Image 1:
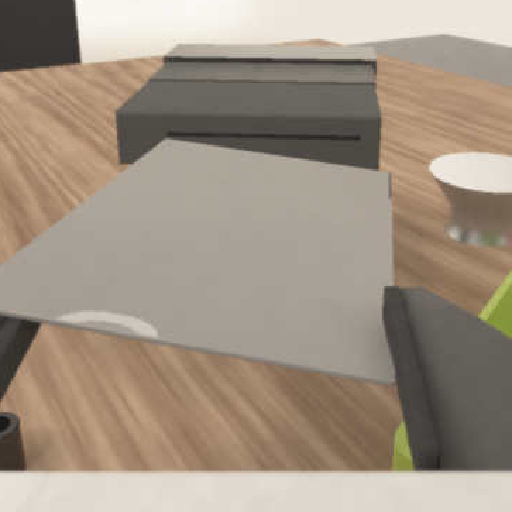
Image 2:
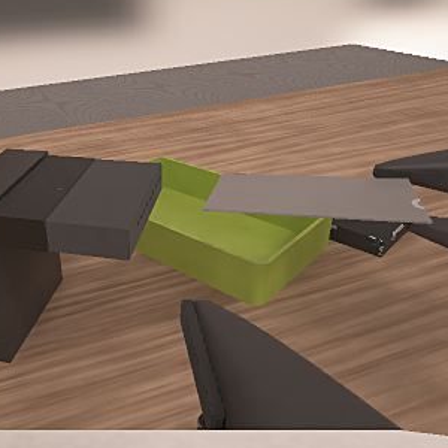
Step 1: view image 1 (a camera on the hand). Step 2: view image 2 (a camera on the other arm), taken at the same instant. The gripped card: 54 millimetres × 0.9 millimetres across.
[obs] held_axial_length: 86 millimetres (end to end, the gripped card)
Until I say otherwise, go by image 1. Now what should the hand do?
Tilt the gripped card's tail end 5° to the right and 3° further from the camera, pivoting on its leading end. Roll it 6° anticlockwise, as seen from its tail end. Shift the gripped card 4.8 mm to the left and 6.0 mm further from the camera. Then push it straight in.
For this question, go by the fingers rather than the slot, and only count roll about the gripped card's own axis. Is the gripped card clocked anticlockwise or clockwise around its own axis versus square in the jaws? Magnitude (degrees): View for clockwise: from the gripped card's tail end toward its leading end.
Clockwise, 7°
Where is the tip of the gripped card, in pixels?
(276, 157)
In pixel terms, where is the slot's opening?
(262, 136)
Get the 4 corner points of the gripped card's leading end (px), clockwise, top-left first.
(171, 139), (385, 171), (384, 175), (171, 142)
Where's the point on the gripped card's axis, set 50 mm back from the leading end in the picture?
(231, 233)
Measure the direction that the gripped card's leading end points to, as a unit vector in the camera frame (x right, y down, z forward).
[0.14, -0.26, 0.95]
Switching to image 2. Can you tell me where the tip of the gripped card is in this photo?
(213, 190)
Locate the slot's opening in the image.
(149, 199)
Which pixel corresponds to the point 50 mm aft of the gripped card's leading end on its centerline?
(325, 195)
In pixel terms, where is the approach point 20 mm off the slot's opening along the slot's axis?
(190, 202)
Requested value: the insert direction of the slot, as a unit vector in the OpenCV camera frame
[-0.95, -0.09, 0.29]
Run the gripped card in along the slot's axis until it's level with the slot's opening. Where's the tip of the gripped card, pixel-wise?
(152, 186)
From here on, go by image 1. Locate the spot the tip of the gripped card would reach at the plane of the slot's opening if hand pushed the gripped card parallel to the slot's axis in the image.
(285, 121)
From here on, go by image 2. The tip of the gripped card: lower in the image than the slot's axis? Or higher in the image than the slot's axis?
Higher
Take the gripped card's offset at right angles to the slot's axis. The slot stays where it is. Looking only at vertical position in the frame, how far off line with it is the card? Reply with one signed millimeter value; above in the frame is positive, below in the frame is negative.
+6.8 mm
